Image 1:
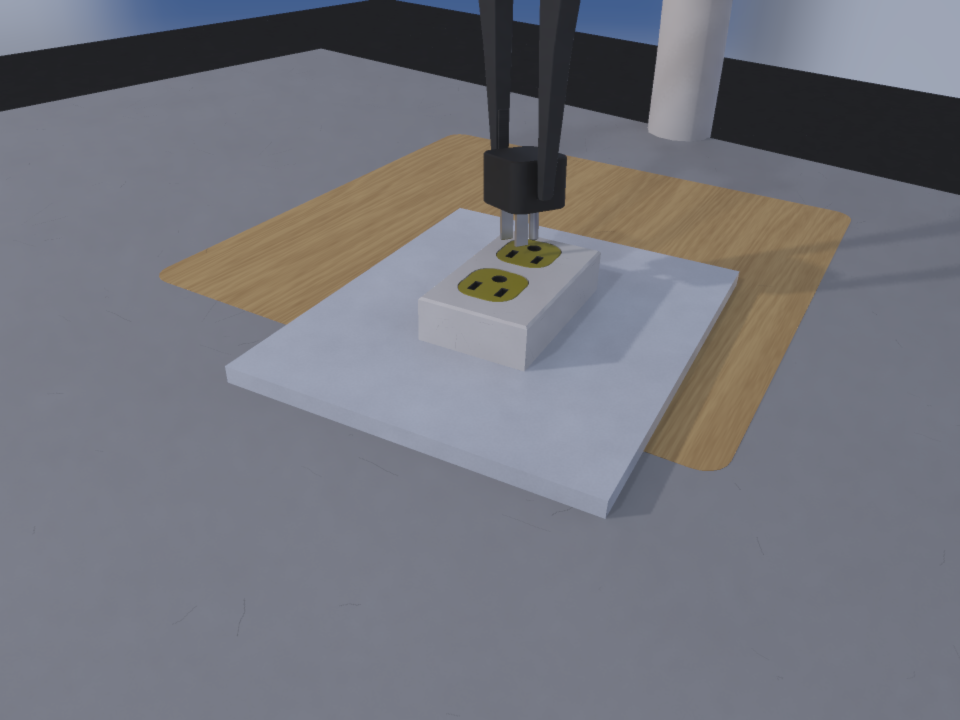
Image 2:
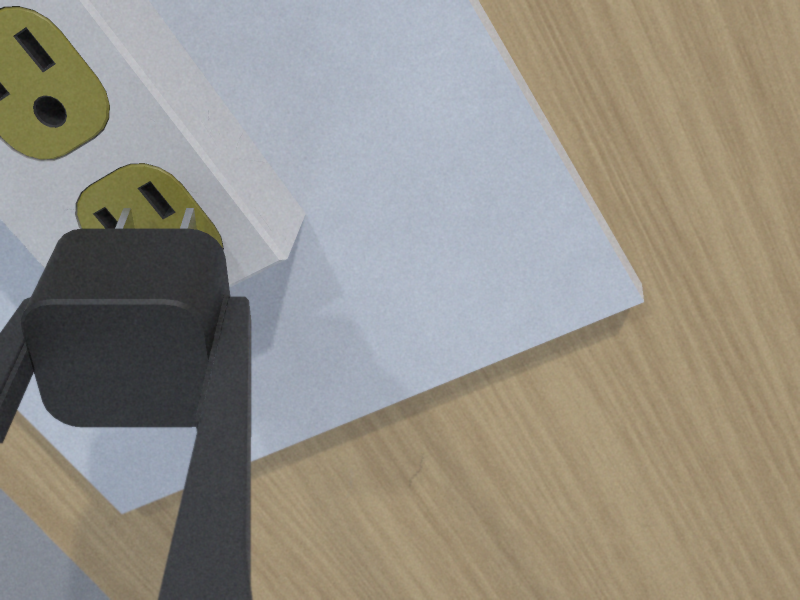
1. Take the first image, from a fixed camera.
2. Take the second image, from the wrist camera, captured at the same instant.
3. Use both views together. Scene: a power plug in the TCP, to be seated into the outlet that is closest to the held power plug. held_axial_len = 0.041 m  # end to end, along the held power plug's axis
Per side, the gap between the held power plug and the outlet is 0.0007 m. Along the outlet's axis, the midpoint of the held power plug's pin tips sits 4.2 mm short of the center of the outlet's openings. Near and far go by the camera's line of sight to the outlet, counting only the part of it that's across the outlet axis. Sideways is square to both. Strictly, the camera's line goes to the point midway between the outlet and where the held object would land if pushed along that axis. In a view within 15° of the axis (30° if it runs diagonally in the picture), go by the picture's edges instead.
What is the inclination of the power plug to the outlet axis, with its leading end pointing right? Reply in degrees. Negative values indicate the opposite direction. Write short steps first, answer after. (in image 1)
Leading end at (522, 241)
30 mm back along its center line: (524, 177)
If it were straight, that would be at (526, 179)
The difference has a component of 2.3 px left
At about 2.22 px/mm, that's 2.3 / 2.22 = 1.0 mm
Its back end leans asin(1.0 / 30) = 2° that way, so its leading end points right
So: 2

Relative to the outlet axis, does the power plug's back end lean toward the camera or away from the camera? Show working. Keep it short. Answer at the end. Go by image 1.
Leading end at (522, 241)
30 mm back along its center line: (524, 177)
If it were straight, that would be at (526, 179)
The difference has a component of 2.9 px away from the camera
At about 0.77 px/mm, that's 2.9 / 0.77 = 3.8 mm
Its back end leans asin(3.8 / 30) = 7° that way, so its leading end points toward the camera
So: Away

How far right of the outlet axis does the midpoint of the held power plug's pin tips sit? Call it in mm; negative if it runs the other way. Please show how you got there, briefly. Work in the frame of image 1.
Leading end at (522, 241), outlet at (529, 252)
Gap along the axis ≈ 4.2 mm
Pushed straight in, it lands at (522, 249)
Its miss has a component of 6.9 px left
Scale that way ≈ 2.13 px/mm
Offset = 6.9 / 2.13 = 3.2 mm
So: -3.2

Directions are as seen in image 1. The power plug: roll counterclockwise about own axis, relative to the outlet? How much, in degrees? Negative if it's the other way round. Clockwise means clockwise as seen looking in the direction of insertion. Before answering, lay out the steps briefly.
Across its leading end, its midline runs from (508, 243) to (537, 238)
Matched to the outlet, that would run from (515, 245) to (530, 236)
So it's rolled about 32° clockwise
So: -32

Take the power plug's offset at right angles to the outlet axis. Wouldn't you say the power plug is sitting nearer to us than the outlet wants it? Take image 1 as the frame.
No
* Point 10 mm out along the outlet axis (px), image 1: (530, 233)
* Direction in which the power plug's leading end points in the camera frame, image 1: [0.00, 0.91, 0.42]
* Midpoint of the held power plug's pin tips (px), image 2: (164, 241)
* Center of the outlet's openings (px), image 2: (149, 231)
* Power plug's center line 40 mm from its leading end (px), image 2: (122, 367)
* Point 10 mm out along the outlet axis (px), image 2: (133, 256)
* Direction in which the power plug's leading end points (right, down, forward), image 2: [0.00, -0.60, 0.80]
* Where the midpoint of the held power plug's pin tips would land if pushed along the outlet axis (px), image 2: (171, 230)
